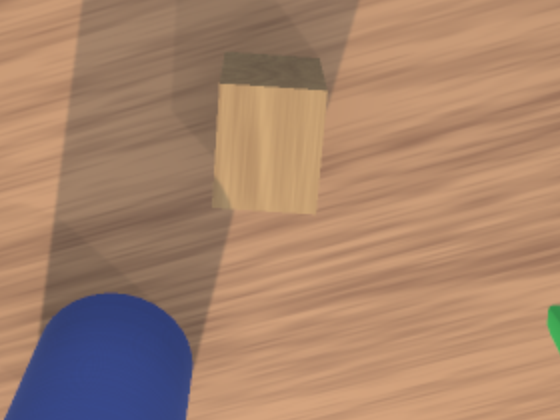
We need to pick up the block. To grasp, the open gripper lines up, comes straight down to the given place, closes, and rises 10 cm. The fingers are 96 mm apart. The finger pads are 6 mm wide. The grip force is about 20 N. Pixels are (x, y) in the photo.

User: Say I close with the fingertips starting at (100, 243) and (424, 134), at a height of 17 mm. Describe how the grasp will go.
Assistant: A finger catches its edge, and pushes it aside.
